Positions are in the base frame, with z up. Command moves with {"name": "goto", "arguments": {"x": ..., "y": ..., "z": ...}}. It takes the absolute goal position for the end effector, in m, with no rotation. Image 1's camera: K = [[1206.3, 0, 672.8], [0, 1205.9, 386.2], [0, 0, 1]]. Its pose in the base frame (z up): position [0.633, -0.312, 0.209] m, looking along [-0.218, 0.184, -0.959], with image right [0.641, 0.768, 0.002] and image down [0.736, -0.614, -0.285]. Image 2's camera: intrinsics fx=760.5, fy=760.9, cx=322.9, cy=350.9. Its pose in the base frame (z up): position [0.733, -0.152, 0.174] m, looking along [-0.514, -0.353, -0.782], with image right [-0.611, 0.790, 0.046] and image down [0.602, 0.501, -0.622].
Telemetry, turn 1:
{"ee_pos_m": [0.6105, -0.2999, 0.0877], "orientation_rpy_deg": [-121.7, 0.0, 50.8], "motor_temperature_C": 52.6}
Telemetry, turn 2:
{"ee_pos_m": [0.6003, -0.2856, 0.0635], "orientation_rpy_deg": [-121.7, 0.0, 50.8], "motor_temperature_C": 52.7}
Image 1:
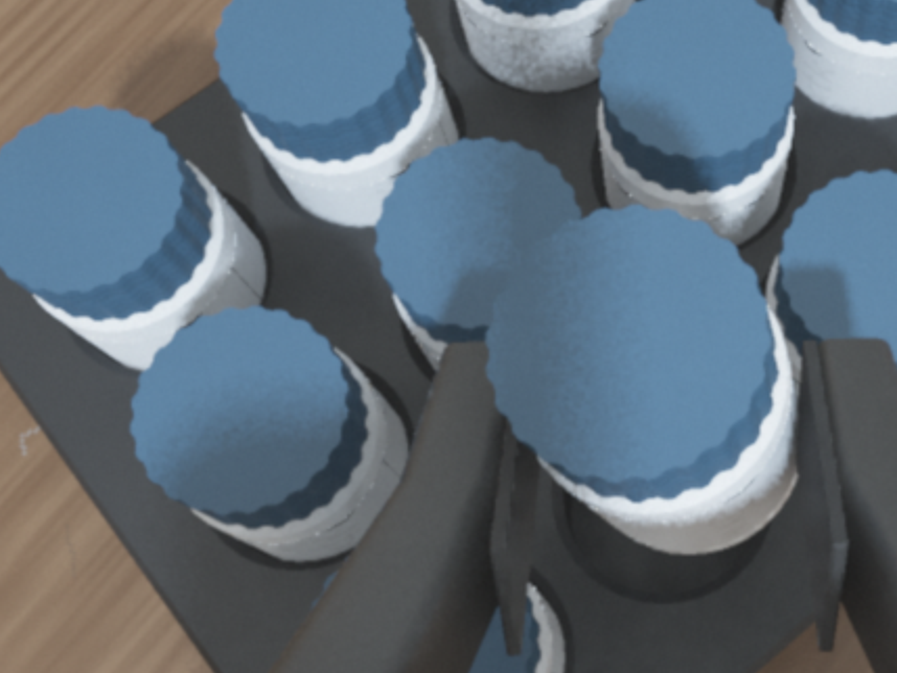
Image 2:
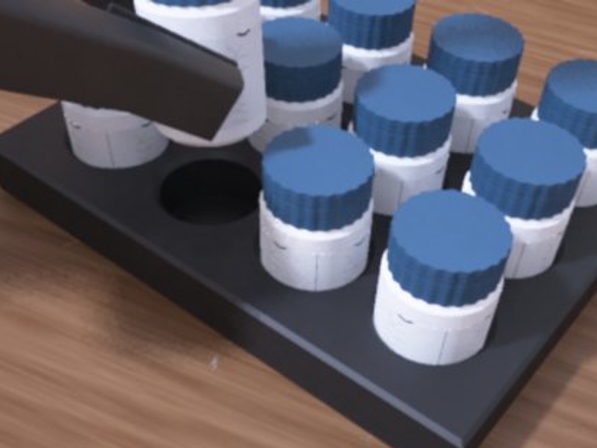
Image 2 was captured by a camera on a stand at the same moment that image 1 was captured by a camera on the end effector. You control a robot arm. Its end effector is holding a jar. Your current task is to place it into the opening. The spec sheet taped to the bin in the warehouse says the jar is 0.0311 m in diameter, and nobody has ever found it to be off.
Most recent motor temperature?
52.7 C
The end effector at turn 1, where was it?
[0.6105, -0.2999, 0.0877]
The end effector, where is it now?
[0.6003, -0.2856, 0.0635]
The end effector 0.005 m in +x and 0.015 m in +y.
{"name": "goto", "arguments": {"x": 0.6053, "y": -0.2706, "z": 0.0635}}
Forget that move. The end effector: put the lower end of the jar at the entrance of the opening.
{"name": "goto", "arguments": {"x": 0.5986, "y": -0.2897, "z": 0.0379}}
